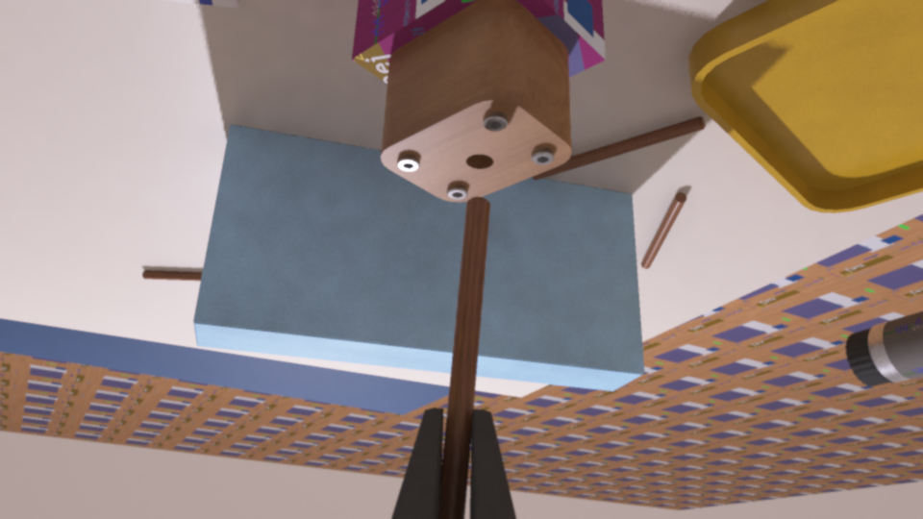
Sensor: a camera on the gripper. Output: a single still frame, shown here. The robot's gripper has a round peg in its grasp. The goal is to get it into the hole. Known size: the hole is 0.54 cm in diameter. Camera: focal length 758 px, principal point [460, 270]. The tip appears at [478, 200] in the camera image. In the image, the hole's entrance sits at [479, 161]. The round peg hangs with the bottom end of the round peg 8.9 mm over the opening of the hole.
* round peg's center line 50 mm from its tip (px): [454, 474]
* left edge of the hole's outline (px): [465, 161]
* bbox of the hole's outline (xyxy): [465, 154, 493, 169]
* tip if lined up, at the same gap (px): [478, 202]
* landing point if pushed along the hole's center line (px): [479, 159]
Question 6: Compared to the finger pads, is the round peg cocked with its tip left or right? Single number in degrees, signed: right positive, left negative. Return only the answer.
3
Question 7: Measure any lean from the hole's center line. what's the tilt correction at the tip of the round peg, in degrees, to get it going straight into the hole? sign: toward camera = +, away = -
-5°
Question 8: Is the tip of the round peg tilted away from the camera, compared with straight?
No
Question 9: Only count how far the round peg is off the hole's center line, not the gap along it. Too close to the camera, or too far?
Too close.
